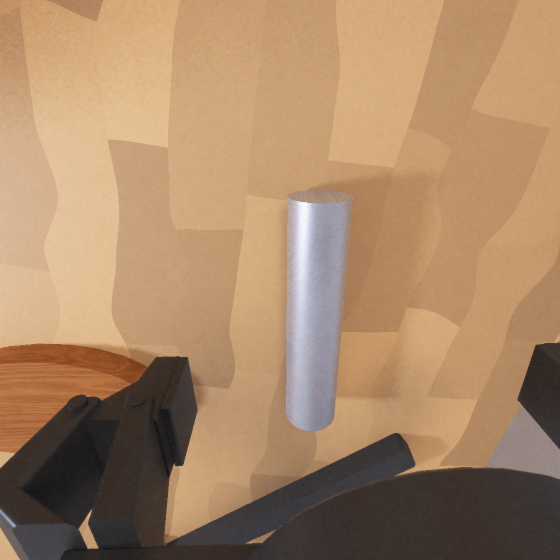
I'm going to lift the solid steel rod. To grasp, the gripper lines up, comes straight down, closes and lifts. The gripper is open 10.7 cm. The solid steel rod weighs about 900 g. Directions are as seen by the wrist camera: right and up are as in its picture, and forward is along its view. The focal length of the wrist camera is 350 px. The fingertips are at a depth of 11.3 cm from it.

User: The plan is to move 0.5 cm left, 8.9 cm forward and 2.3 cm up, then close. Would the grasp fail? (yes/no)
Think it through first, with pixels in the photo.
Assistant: Open fingertips: (222, 298) and (408, 291)
Their height above the table: 1.2 cm
Way in: clear.
The fingers overlap it by 2.0 cm from their tips.
Width at the pads: 3.2 cm
Once gripped, the pads press on it head-on.
Weight: about 900 g
Center of mass: (314, 320), 1.4 cm horizontally from the middle of where it's gripped
The pads can hold that.
Answer: no

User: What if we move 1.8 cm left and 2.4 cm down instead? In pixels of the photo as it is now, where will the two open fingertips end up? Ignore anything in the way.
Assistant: (138, 459) and (470, 448)

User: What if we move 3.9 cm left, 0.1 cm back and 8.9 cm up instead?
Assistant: (69, 106) and (405, 94)

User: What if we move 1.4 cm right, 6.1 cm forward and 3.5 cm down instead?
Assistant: (250, 418) and (466, 410)

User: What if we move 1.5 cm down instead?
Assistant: (193, 430) and (525, 419)

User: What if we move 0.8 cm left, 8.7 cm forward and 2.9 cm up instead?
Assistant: (216, 288) and (403, 281)

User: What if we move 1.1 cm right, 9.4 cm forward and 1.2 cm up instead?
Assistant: (250, 316) and (432, 310)

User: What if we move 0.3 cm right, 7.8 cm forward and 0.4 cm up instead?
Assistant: (234, 334) and (430, 327)

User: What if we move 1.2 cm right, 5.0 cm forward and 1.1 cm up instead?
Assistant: (245, 328) and (475, 320)
